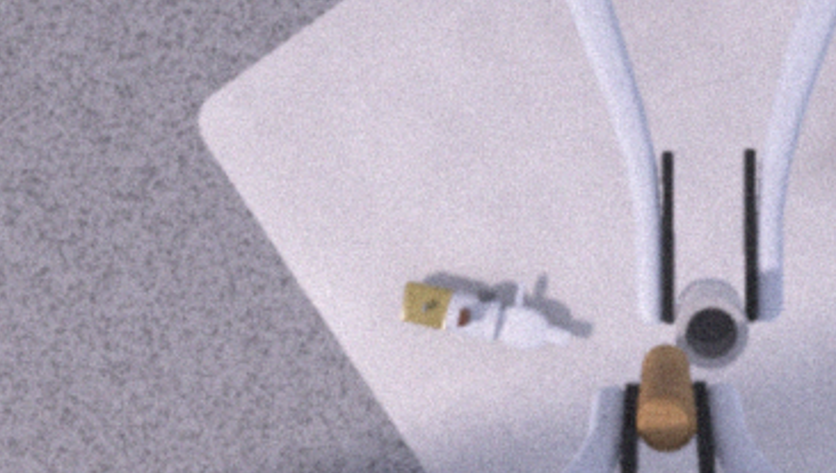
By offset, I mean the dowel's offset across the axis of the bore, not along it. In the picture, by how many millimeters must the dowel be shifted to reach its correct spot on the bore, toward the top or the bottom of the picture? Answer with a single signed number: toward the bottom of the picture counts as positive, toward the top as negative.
-5.1 mm
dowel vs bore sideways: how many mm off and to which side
7.6 mm, left
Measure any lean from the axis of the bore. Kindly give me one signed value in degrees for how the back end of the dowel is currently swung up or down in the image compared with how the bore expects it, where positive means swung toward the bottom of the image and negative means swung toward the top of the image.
-2°
